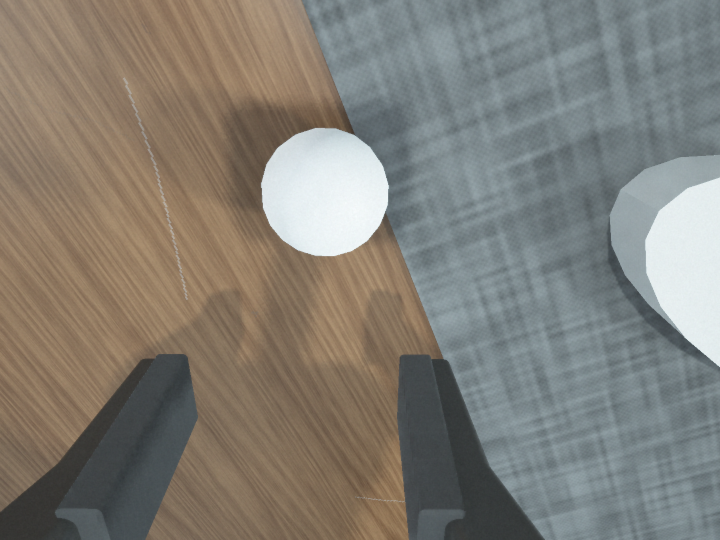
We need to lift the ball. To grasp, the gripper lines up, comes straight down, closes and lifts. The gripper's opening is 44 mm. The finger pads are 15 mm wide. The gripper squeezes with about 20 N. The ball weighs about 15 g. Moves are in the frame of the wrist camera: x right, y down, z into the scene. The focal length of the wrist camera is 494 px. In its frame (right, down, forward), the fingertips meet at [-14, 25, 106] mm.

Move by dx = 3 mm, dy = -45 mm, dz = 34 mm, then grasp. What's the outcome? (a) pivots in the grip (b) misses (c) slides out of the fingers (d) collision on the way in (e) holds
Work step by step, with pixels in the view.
Open fingertips: [245, 199] and [400, 199]
Their height above the table: 21 mm
Way in: clear.
The fingers overlap it by 15 mm from their tips.
Width at the pads: 34 mm
Once gripped, the pads press on it about 10° from head-on.
Weight: about 15 g
Center of mass: [325, 193], 1 mm horizontally from the middle of where it's gripped
The pads can hold that.
Answer: e

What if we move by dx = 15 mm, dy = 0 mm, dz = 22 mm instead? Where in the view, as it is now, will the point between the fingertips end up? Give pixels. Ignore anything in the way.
[364, 367]

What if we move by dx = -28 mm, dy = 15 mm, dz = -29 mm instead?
[93, 522]

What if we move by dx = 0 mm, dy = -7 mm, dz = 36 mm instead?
[312, 334]

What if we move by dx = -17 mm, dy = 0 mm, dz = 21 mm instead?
[242, 367]
